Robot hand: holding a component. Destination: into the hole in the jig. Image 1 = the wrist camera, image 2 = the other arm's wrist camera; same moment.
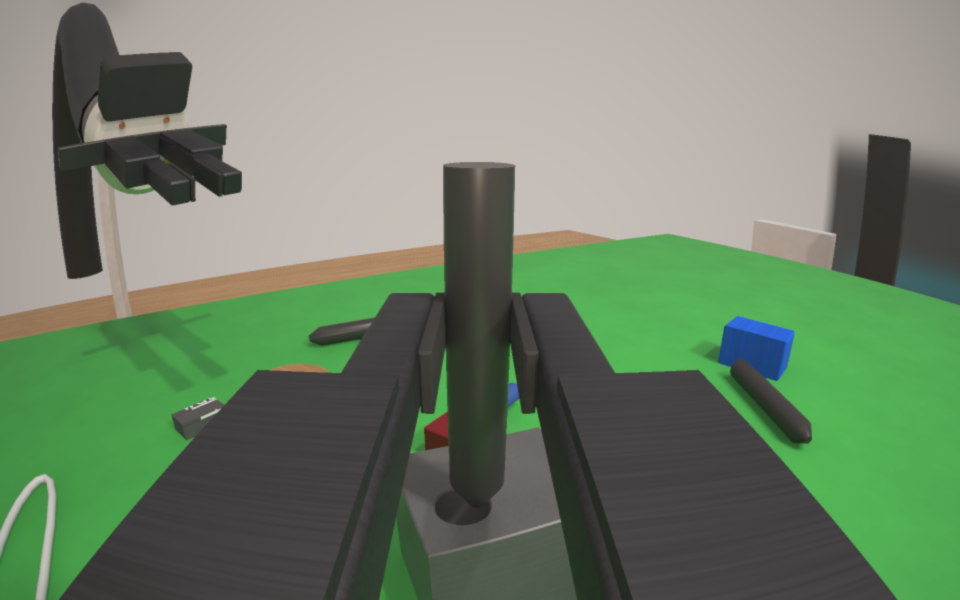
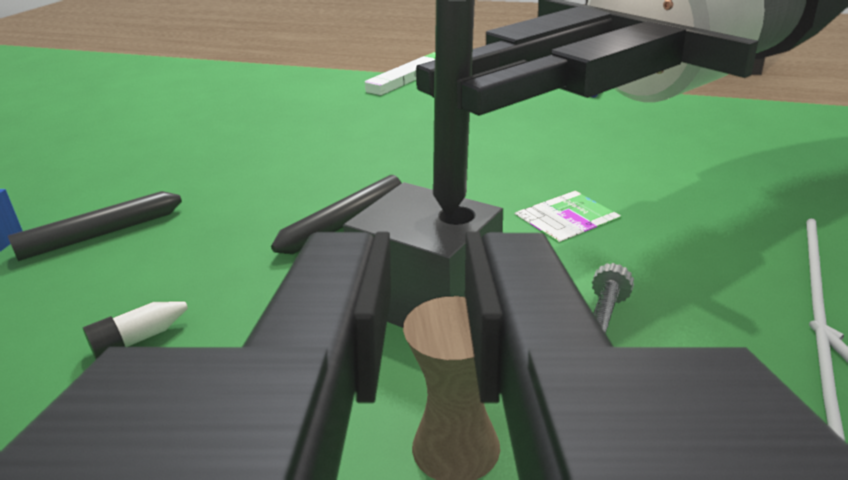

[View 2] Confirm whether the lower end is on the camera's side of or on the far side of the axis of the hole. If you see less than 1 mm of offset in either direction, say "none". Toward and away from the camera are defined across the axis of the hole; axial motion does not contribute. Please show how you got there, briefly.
View 2: lower end at (449, 212), hole at (456, 215)
View 1: lower end at (476, 502), hole at (462, 505)
Let g be the gap along the axis, d the offset away from view 2's camera, and s the offset to the right in view 2
s ≈ -3.5 mm
In view 2 it looks 1.6 mm out along the axis: 0.87 g + 0.49 d = 1.6
In view 1 it looks 0.9 mm out along the axis: 0.75 g - 0.43 d - 0.51 s = 0.9
Solving: g = 0.3 mm, d = 2.7 mm
Answer: far side
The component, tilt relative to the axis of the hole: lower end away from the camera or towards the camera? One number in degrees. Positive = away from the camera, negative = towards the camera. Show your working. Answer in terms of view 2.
If it were straight, the component would be seen about 61° from end-on
It's seen about 63° from end-on
Its top leans 63 - 61 = 2° away from the camera, so its lower end points towards the camera
Answer: -2
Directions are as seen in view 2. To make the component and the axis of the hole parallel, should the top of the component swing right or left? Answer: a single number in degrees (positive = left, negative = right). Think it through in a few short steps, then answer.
Lower end at (449, 212)
50 mm back along its center line: (452, 107)
If it were straight, that would be at (446, 109)
The difference has a component of 5.7 px right
At about 2.35 px/mm, that's 5.7 / 2.35 = 2.4 mm
Its top leans asin(2.4 / 50) = 3° that way, so its lower end points left
Answer: 3
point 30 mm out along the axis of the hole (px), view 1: (460, 420)
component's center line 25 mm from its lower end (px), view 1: (477, 436)
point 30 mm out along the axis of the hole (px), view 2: (455, 155)
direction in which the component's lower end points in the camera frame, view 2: [-0.01, 0.88, 0.48]
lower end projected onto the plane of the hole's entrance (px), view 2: (449, 212)
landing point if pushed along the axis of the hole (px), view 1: (476, 502)
